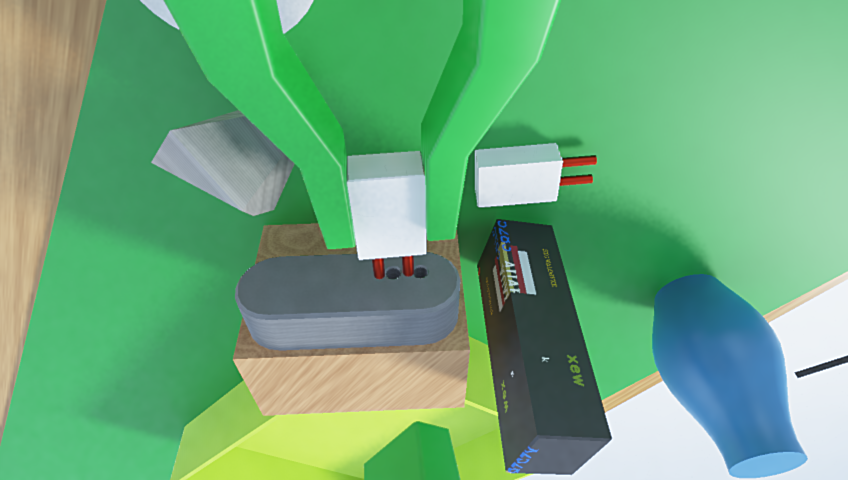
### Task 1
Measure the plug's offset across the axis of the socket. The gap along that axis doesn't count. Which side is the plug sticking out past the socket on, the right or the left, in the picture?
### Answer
left

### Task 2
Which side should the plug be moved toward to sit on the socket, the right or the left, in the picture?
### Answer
right

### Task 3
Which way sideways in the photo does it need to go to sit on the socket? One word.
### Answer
right

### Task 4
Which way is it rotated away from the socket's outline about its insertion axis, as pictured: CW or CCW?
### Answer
CCW

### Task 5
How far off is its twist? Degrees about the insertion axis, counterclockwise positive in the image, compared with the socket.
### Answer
+4

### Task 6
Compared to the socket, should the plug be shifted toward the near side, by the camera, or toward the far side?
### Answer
Toward the far side, 6 mm.
